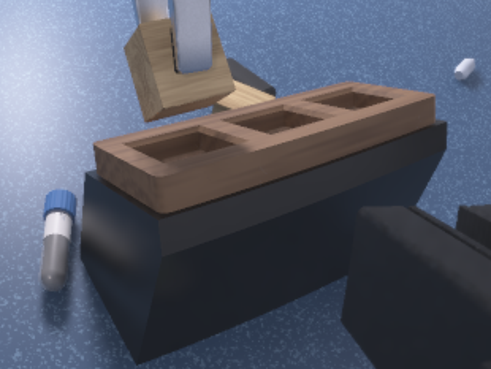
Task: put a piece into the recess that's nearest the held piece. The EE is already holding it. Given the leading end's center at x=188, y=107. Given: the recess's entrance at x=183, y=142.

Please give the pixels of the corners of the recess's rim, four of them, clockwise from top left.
x=128, y=143, x=197, y=126, x=242, y=140, x=167, y=161
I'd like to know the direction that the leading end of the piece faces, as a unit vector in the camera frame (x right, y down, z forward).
[0.27, 0.95, -0.16]
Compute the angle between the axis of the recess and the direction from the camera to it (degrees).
74.3
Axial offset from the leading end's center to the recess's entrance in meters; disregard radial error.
0.0127 m
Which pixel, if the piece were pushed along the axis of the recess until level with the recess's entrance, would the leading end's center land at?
x=192, y=140
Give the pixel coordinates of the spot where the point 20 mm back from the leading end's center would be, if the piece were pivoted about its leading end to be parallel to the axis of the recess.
x=183, y=54
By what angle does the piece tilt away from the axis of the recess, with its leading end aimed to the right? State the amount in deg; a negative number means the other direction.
10.6
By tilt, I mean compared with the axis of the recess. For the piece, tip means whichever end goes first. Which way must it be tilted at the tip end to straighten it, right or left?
left
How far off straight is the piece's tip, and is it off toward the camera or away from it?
19.1°, toward the camera
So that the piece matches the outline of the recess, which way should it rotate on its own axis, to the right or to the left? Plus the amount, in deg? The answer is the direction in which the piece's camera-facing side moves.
8.8° right
